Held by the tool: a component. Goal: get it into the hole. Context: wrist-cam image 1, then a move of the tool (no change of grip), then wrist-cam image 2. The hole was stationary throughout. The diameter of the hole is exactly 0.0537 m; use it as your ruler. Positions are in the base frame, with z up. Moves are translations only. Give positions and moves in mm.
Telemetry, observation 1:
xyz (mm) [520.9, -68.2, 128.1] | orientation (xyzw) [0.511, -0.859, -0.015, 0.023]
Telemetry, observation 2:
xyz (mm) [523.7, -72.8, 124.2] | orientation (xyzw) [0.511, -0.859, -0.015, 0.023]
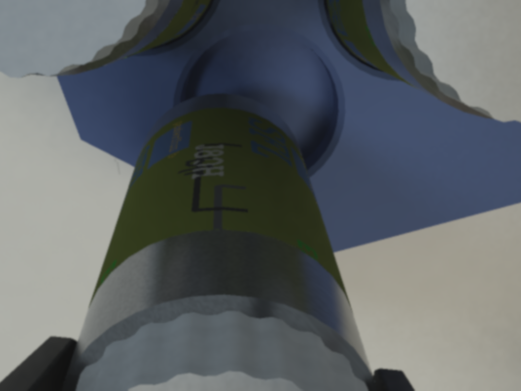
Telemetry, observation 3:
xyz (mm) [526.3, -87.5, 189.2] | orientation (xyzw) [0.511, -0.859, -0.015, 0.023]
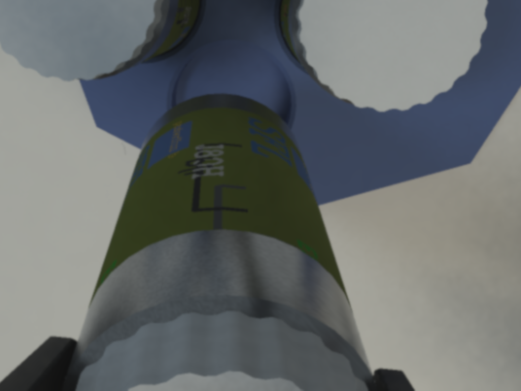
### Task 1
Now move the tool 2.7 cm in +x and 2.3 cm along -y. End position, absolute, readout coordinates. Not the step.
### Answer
[553.3, -110.5, 189.2]
